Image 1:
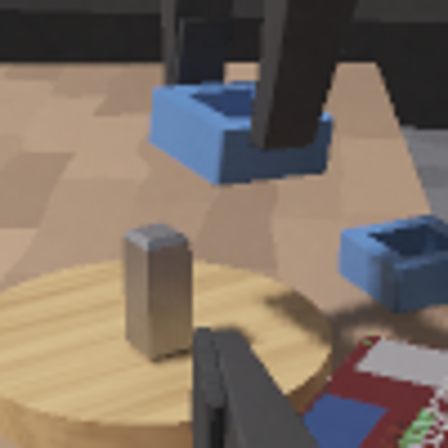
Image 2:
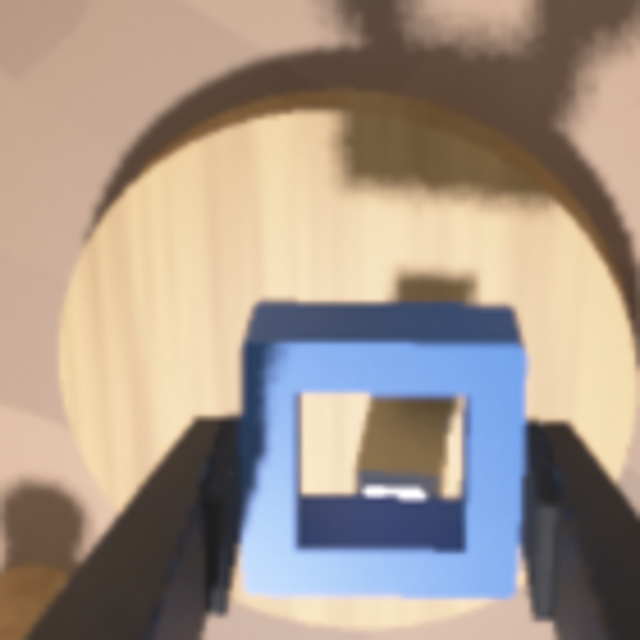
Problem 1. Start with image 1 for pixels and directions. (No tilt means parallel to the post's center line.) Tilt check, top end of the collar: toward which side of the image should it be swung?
Left
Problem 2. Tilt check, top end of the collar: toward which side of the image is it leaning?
Right
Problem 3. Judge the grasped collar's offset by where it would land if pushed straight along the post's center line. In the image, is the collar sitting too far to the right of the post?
Yes
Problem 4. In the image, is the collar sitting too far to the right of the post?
Yes
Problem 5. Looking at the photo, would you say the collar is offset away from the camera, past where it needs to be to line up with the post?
Yes
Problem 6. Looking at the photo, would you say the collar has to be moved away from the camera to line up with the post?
No
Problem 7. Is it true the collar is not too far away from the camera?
No
